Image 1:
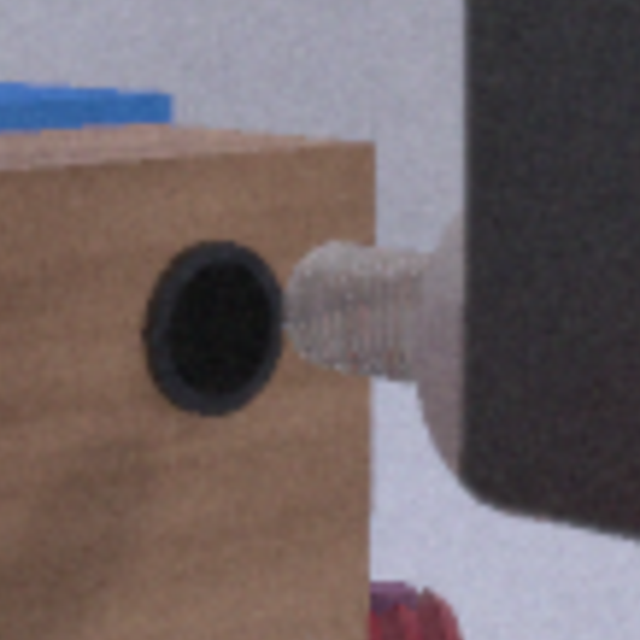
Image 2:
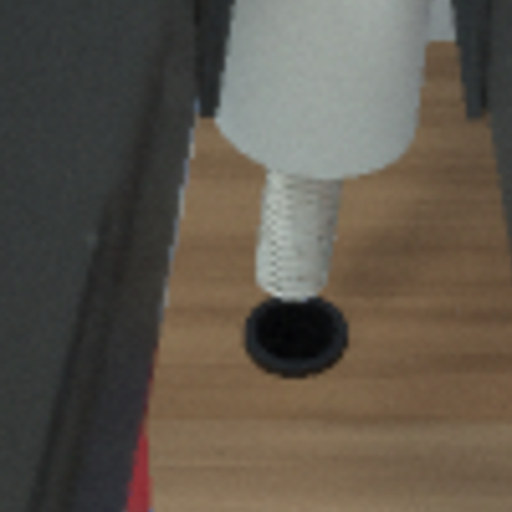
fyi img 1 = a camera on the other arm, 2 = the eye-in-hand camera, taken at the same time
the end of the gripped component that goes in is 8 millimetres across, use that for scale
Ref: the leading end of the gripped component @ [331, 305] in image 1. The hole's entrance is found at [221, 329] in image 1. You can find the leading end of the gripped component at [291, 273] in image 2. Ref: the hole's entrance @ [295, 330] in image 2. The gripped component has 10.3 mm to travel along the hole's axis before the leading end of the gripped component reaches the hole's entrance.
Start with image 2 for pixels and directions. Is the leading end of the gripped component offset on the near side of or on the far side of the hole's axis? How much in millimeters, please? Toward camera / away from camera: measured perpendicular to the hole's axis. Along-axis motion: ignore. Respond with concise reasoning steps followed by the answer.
Image 2: leading end at [291, 273], hole at [295, 330]
Image 1: leading end at [331, 305], hole at [221, 329]
Let g be the gap along the axis, d the offset away from image 2's camera, and s the offset to the right in image 2
s ≈ -0.4 mm
In image 2 it looks 5.5 mm out along the axis: 0.72 g + 0.69 d = 5.5
In image 1 it looks -2.7 mm across the axis (down is positive): 0.96 d + 0.27 s = -2.7
Solving: g = 10.2 mm, d = -2.7 mm
So: Near side, 2.7 mm
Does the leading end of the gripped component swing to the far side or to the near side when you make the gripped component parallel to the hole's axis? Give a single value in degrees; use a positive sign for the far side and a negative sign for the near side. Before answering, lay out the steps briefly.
If it were straight, the gripped component would be seen about 48° from end-on
It's seen about 46° from end-on
Its tail end leans 48 - 46 = 2° to the near side, so its leading end points to the far side
So: -2
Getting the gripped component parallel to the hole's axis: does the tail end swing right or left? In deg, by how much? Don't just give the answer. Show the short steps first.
Leading end at [291, 273]
30 mm back along its center line: [325, 36]
If it were straight, that would be at [288, 28]
The difference has a component of 36.4 px right
At about 10.4 px/mm, that's 36.4 / 10.4 = 3.5 mm
Its tail end leans asin(3.5 / 30) = 7° that way, so its leading end points left
So: Left, 7 deg
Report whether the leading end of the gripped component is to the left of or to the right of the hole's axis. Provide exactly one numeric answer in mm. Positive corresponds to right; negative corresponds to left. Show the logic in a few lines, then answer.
Leading end at [291, 273], hole at [295, 330]
Gap along the axis ≈ 10.3 mm
Pushed straight in, it lands at [292, 348]
Its miss has a component of 3.9 px left
Scale that way ≈ 9.19 px/mm
Offset = 3.9 / 9.19 = 0.4 mm
So: -0.4
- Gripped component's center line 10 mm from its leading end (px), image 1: [430, 319]
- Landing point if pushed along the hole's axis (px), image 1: [225, 288]
